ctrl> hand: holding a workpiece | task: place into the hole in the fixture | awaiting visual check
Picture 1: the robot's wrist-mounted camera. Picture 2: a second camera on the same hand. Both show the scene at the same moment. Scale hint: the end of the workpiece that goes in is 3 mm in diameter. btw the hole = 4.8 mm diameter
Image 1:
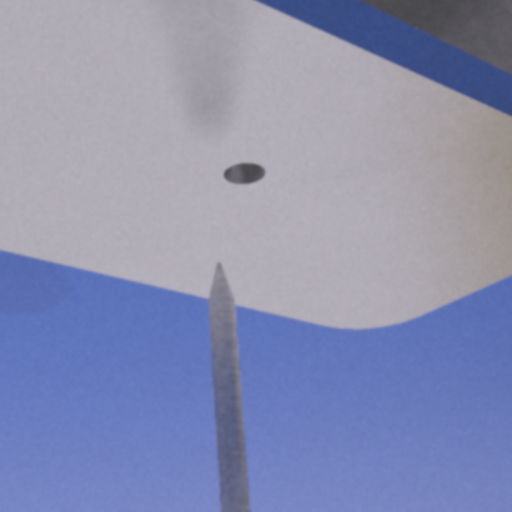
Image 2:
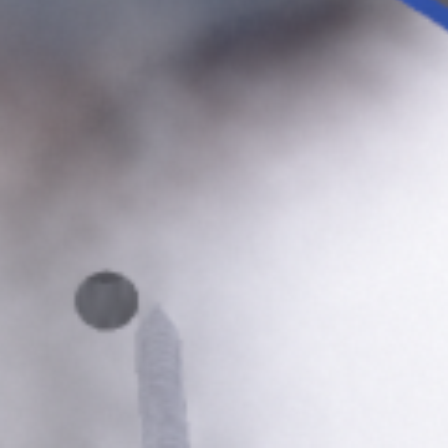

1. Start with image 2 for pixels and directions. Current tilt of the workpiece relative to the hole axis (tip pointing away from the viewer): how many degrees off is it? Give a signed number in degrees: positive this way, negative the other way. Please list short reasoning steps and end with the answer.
If it were straight, the workpiece would be seen about 31° from end-on
It's seen about 28° from end-on
Its tail end leans 31 - 28 = 3° toward the viewer, so its tip points away from the viewer
Final answer: +3
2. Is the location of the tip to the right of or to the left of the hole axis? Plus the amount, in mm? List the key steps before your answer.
Tip at x=155, y=304, hole at x=106, y=301
Gap along the axis ≈ 8.6 mm
Pushed straight in, it lands at x=150, y=239
Its miss has a component of 46.8 px to the right
Scale that way ≈ 13.43 px/mm
Offset = 46.8 / 13.43 = 3.5 mm
Final answer: right, 3.5 mm
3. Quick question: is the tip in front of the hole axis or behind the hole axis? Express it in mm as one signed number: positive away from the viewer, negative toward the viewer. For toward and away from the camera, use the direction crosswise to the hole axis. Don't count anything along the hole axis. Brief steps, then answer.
Image 2: tip at x=155, y=304, hole at x=106, y=301
Image 1: tip at x=218, y=262, hole at x=244, y=173
Let g be the gap along the axis, d the offset away from image 2's camera, and s the offset to the right in image 2
s ≈ 3.5 mm
In image 2 it looks 0.3 mm out along the axis: 0.52 g + 0.85 d - 0.02 s = 0.3
In image 1 it looks 9.8 mm out along the axis: 0.86 g - 0.5 d - 0.03 s = 9.8
Solving: g = 8.7 mm, d = -4.9 mm
Final answer: -4.9
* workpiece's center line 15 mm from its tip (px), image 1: x=228, y=397
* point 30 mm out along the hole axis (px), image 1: x=268, y=444
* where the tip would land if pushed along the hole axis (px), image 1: x=214, y=196
